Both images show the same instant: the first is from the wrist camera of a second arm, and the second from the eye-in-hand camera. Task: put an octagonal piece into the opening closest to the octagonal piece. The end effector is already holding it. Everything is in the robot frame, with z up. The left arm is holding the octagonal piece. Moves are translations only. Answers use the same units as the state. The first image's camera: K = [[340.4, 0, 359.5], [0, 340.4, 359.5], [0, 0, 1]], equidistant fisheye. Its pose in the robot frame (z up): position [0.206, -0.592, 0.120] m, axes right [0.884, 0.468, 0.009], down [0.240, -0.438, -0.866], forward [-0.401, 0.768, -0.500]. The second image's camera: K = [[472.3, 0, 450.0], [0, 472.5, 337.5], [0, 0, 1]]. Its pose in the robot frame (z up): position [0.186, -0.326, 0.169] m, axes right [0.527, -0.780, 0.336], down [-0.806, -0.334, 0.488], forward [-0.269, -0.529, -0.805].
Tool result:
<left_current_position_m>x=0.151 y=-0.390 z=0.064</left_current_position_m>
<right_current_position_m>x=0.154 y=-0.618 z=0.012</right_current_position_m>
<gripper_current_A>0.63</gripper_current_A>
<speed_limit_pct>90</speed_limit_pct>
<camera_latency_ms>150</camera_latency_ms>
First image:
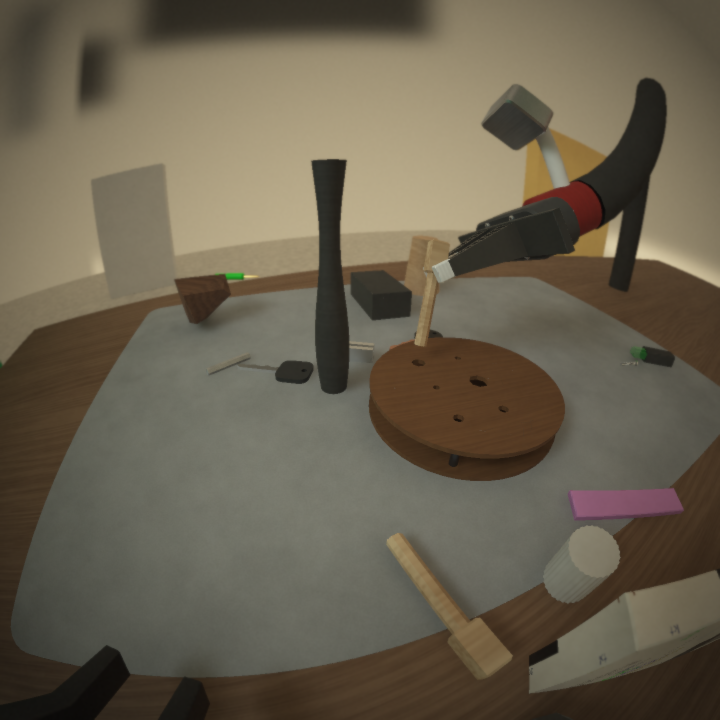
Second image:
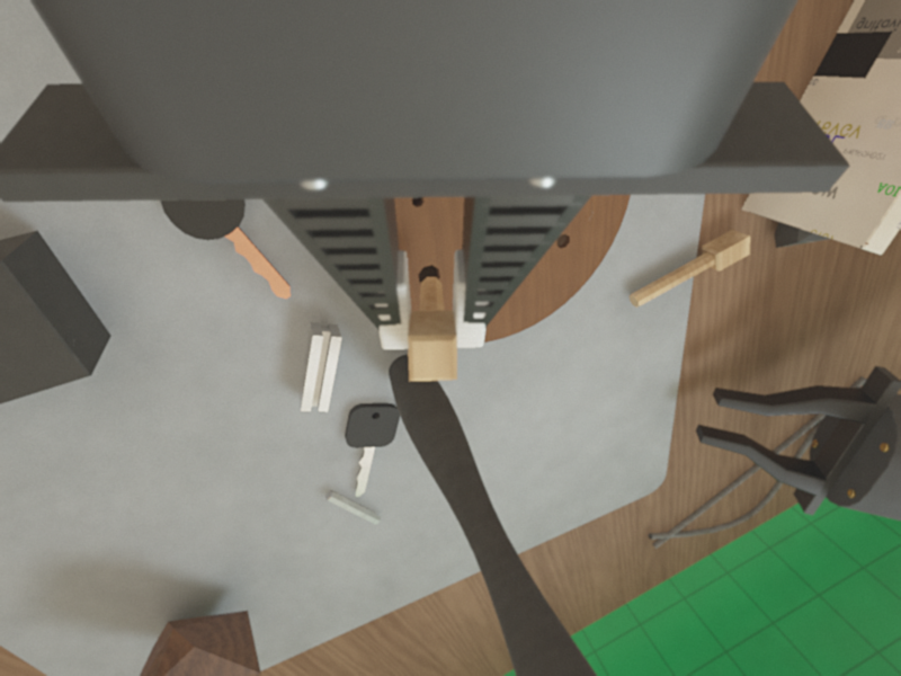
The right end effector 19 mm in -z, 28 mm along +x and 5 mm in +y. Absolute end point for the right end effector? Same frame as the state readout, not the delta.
x=0.182 y=-0.613 z=-0.007
